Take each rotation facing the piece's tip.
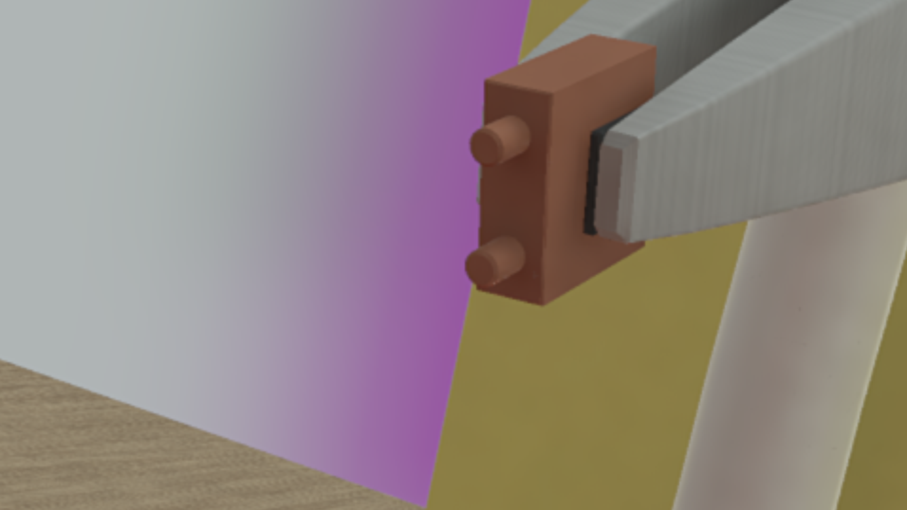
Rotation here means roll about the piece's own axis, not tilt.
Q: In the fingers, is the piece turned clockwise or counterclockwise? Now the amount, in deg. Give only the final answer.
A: Counterclockwise, 1.7 degrees
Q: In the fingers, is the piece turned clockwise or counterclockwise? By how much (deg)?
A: Counterclockwise, 1.7 degrees
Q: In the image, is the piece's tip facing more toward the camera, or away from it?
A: Toward
